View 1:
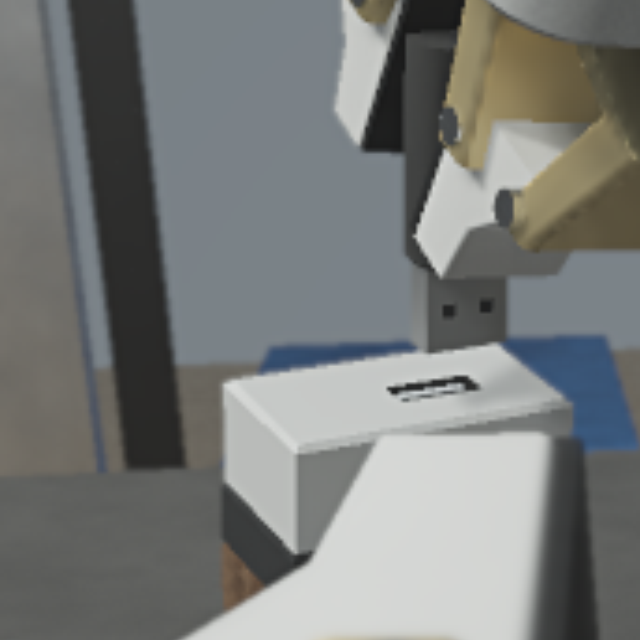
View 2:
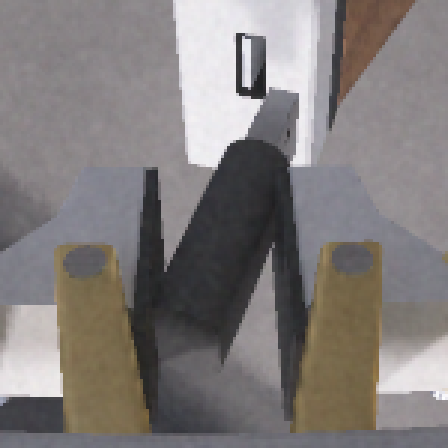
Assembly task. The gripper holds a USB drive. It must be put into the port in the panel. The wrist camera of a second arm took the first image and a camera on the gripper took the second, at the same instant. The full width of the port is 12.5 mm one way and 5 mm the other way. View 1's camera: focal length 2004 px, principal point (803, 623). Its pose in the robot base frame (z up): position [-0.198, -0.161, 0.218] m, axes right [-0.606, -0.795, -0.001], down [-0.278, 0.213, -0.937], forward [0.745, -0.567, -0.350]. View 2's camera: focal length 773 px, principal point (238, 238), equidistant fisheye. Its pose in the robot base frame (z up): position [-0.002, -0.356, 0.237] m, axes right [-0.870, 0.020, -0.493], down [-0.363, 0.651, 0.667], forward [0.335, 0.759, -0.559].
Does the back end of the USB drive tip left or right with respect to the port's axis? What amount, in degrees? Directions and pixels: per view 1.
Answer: 2° left
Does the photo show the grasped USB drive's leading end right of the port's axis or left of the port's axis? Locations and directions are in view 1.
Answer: right
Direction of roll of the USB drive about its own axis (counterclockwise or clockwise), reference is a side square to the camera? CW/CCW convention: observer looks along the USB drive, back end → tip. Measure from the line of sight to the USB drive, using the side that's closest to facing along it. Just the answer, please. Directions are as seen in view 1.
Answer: counterclockwise
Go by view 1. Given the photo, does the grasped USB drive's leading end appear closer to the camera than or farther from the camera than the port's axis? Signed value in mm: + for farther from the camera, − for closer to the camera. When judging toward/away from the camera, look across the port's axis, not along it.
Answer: -7.3
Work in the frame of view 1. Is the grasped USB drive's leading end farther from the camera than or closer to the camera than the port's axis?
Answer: closer
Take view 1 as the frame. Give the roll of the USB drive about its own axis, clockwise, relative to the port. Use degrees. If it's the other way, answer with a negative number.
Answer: 1
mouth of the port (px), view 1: (434, 388)
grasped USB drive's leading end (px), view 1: (459, 343)
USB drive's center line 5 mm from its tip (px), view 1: (459, 307)
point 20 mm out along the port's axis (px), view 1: (440, 250)
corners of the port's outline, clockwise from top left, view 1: (384, 387), (466, 374), (483, 388), (401, 402)
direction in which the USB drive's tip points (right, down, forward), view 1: [-0.10, 0.86, 0.50]
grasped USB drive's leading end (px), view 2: (283, 119)
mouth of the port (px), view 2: (251, 67)
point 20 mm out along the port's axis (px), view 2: (210, 150)
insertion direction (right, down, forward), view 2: [0.29, -0.73, 0.62]
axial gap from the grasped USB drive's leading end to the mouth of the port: 10.1 mm
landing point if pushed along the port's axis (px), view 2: (299, 79)
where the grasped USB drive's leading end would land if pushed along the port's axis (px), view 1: (456, 412)
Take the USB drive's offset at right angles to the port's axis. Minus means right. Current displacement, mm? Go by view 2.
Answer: -7.7 mm
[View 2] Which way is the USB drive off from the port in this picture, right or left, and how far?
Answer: Right, 7.7 mm
